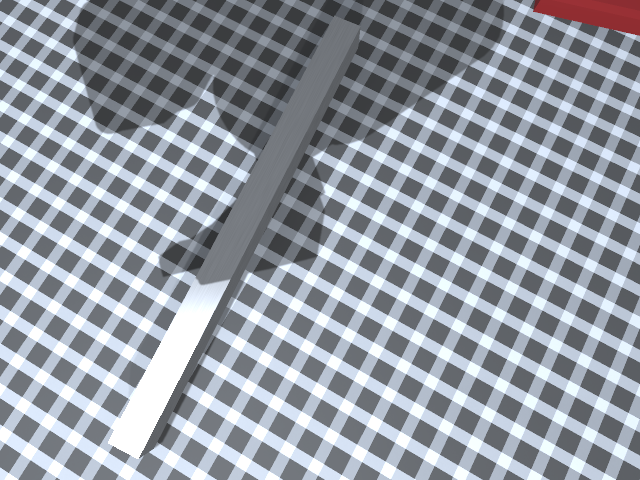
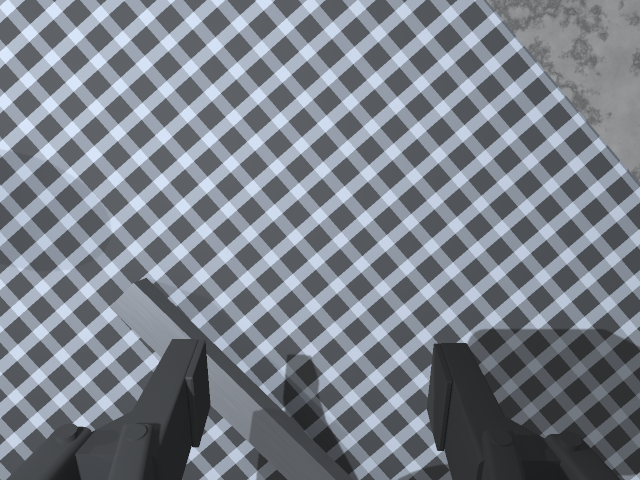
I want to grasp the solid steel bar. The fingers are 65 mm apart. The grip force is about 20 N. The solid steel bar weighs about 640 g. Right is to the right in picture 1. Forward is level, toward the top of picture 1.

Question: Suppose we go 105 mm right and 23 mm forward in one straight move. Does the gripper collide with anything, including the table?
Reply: No.
